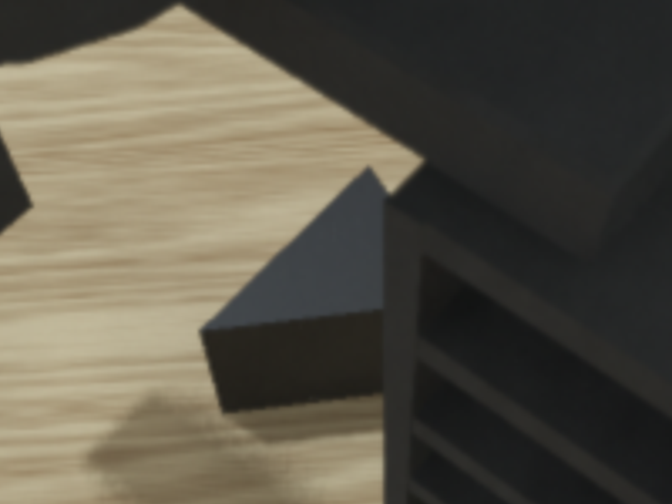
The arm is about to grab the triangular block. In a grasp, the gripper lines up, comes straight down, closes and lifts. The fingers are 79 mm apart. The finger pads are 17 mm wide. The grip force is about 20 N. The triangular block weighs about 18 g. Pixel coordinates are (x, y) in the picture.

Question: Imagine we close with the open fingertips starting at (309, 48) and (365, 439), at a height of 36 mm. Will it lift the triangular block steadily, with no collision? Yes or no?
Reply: No
